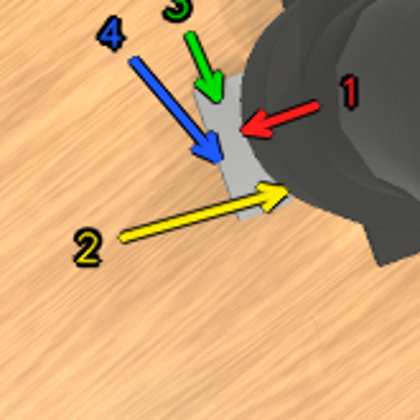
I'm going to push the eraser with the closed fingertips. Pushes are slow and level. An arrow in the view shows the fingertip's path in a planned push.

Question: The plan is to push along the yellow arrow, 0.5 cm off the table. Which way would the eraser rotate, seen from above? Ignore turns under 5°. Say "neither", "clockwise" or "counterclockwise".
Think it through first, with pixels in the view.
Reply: The push goes from [123, 237] to [283, 191].
In the view, it goes mostly right.
The center of mass is at [241, 146].
The push's line passes below the center of mass.
Pushing right, below the center of mass, turns it counterclockwise.
Answer: counterclockwise
